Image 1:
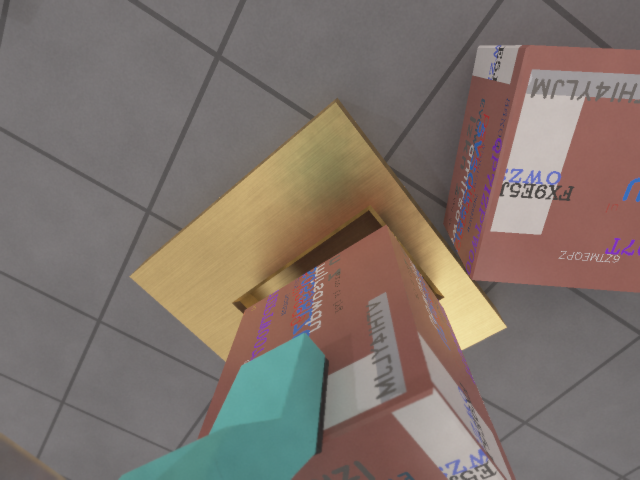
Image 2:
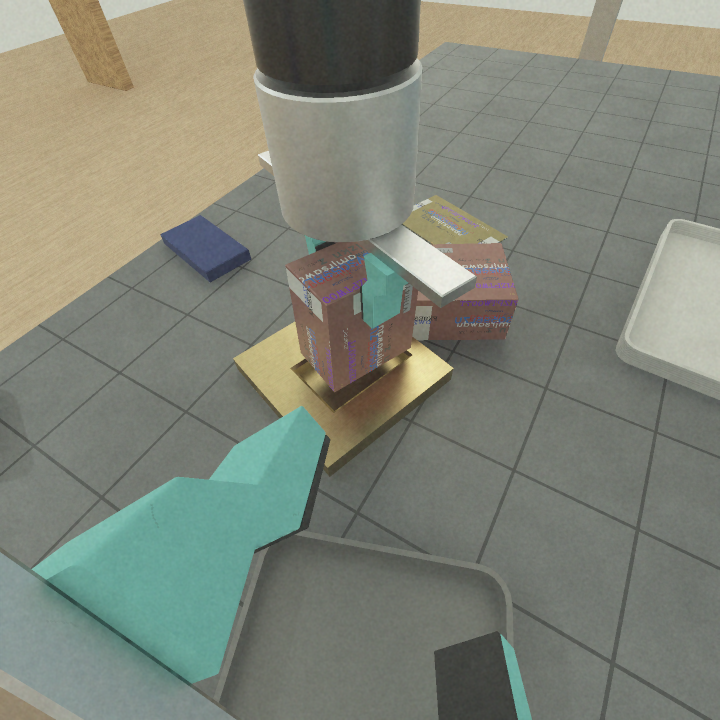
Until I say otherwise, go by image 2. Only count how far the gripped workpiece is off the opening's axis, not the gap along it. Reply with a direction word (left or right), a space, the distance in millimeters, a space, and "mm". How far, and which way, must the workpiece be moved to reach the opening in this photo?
left 3.1 mm
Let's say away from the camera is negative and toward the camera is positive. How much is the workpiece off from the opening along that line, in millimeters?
-1.9 mm
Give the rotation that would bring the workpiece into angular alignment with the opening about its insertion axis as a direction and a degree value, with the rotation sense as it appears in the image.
anticlockwise 4.1 deg
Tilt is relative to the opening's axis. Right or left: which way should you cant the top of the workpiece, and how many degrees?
Left, 2.2 degrees
